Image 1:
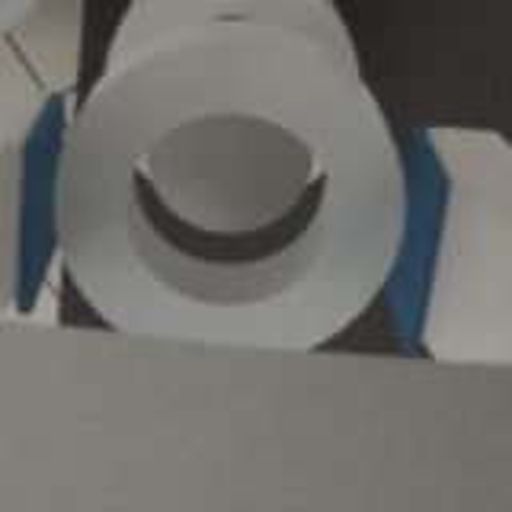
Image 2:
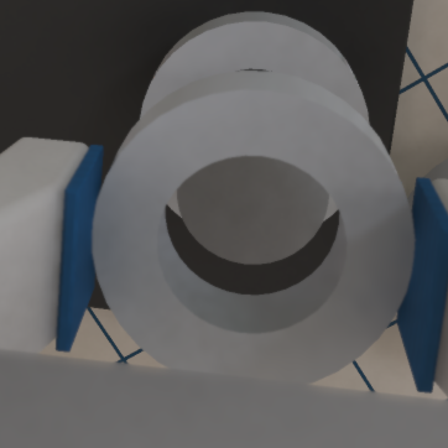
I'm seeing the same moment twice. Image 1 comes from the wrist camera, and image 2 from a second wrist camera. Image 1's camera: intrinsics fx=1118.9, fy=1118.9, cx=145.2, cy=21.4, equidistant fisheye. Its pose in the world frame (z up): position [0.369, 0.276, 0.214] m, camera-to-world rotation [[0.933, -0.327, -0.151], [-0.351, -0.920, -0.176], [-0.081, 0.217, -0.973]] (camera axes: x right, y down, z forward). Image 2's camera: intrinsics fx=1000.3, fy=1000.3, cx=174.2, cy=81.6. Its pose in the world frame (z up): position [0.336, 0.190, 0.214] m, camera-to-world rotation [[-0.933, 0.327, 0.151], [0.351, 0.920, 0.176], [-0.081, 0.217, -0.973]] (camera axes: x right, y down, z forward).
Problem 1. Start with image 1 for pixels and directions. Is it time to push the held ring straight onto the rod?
Yes. It's lined up and straight, so push it straight on.
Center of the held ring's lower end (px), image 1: (230, 177)
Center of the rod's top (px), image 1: (230, 155)
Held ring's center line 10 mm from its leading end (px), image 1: (229, 209)
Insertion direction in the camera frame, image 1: [0.08, -0.22, 0.97]
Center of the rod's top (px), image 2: (252, 193)
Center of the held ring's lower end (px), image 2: (251, 214)
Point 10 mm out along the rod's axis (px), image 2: (252, 218)
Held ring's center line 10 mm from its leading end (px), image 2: (251, 243)
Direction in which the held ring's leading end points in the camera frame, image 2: [0.08, -0.22, 0.97]
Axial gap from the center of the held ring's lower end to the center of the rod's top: 8 mm
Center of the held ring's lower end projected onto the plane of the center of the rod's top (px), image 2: (252, 193)
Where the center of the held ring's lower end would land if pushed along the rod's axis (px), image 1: (230, 154)
